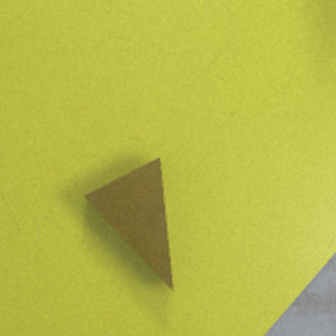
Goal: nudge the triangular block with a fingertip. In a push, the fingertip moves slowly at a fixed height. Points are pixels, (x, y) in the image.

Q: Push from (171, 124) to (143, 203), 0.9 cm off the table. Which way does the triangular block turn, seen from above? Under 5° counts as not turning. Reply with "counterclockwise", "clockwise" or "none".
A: none
